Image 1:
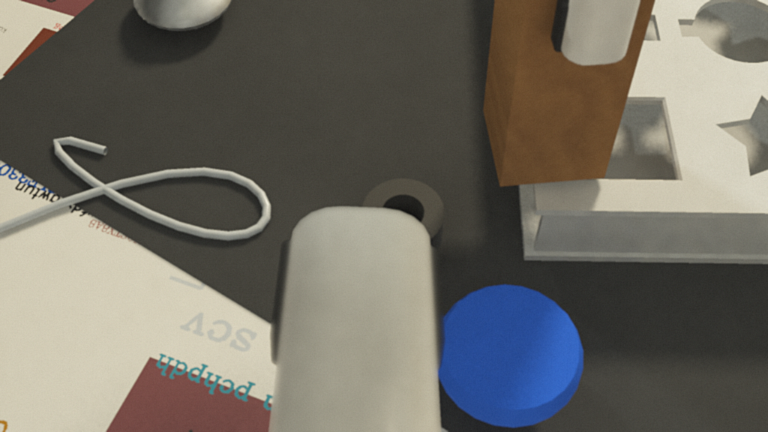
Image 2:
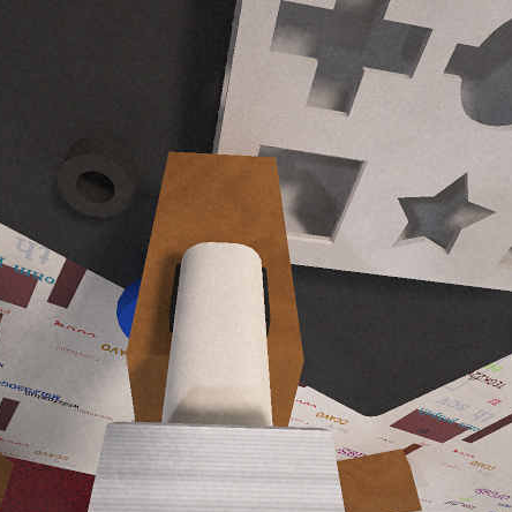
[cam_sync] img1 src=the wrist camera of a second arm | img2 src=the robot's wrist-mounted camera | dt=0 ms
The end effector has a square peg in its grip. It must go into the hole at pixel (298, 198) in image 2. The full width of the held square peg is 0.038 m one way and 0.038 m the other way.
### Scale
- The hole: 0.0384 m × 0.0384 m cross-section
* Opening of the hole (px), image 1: (619, 136)
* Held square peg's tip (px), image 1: (541, 143)
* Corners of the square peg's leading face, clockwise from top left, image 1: (483, 110), (580, 102), (604, 178), (499, 186)
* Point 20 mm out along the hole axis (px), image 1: (632, 101)
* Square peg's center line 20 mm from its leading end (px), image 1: (549, 105)
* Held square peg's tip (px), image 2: (220, 200)
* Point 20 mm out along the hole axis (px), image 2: (304, 232)
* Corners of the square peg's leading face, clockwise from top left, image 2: (168, 151), (275, 157), (265, 242), (171, 237)
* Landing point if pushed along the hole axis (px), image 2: (220, 197)
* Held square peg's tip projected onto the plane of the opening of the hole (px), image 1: (541, 145)
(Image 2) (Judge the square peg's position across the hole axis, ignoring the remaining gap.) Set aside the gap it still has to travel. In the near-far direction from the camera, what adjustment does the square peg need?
Move it farther from the camera.
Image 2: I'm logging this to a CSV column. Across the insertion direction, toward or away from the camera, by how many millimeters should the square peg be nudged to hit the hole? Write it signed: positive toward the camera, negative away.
-3
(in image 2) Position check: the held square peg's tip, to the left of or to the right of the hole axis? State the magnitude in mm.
30 mm left
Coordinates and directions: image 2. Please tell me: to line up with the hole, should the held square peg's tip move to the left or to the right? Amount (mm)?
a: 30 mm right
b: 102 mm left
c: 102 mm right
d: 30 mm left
a
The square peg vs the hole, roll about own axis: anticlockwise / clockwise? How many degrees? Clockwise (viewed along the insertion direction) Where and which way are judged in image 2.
6° anticlockwise
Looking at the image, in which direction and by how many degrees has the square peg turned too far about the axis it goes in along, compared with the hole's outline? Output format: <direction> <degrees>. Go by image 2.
counterclockwise 6
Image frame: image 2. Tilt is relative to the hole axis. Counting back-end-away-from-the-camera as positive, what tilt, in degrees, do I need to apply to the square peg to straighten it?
3 degrees
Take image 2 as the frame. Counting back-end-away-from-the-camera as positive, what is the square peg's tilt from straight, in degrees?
-3 degrees
